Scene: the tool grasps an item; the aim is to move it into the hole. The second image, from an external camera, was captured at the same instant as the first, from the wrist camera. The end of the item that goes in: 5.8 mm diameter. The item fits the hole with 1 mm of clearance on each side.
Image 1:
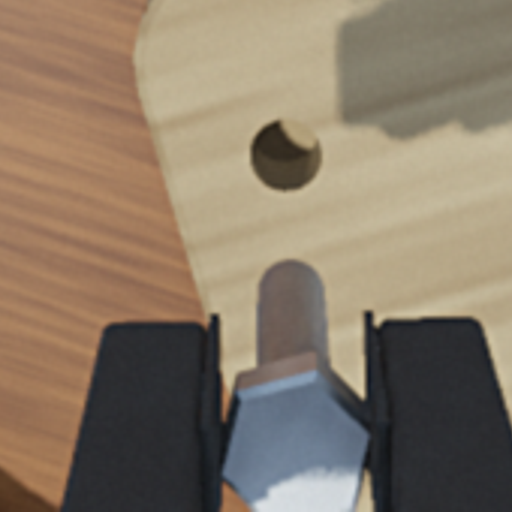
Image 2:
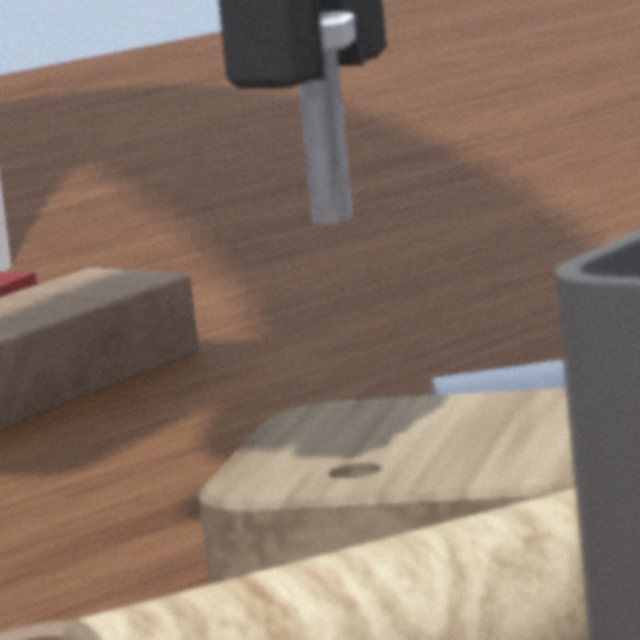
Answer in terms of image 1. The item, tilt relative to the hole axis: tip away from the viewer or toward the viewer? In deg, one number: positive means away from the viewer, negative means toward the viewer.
-1
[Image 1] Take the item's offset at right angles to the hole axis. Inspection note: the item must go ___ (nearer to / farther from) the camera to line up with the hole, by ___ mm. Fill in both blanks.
Nearer to, 0.7 mm
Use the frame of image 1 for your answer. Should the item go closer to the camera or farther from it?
Closer
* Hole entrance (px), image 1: [285, 155]
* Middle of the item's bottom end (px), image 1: [291, 291]
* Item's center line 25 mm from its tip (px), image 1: [295, 426]
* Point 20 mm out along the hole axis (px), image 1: [288, 217]
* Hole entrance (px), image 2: [354, 470]
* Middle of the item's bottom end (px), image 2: [332, 221]
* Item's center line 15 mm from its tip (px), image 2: [322, 117]
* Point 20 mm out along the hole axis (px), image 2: [340, 336]
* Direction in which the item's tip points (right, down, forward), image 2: [0.06, 0.98, 0.19]
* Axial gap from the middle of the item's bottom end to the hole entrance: 36.9 mm
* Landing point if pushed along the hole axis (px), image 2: [359, 470]
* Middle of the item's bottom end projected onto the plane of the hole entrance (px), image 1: [286, 162]
